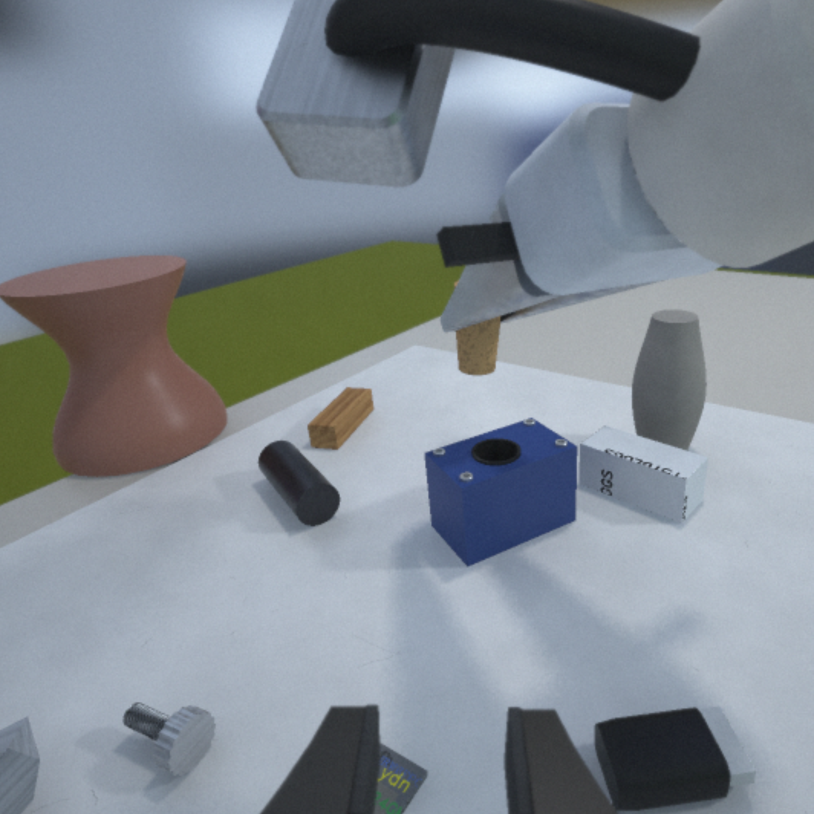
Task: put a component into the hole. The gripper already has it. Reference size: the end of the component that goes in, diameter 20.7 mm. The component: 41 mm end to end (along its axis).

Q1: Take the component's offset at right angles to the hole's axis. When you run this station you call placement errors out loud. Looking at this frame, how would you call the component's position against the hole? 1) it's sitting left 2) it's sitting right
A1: 1
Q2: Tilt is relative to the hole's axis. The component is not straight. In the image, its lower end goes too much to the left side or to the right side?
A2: left
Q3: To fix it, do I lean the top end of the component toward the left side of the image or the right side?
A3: Left side
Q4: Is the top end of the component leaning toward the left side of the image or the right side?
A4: Right side
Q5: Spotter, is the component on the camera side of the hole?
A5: No
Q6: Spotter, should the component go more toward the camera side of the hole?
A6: Yes
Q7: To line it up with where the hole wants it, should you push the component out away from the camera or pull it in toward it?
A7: Pull in
